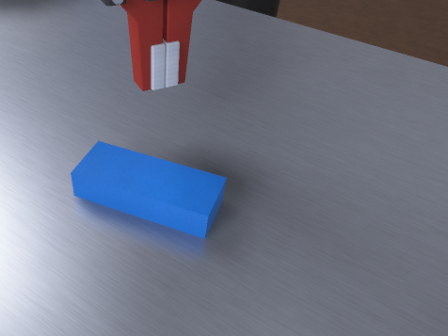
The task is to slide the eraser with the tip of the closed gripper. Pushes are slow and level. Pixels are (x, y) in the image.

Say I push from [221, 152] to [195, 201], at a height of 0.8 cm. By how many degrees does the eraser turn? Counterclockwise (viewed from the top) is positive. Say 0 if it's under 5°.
-36
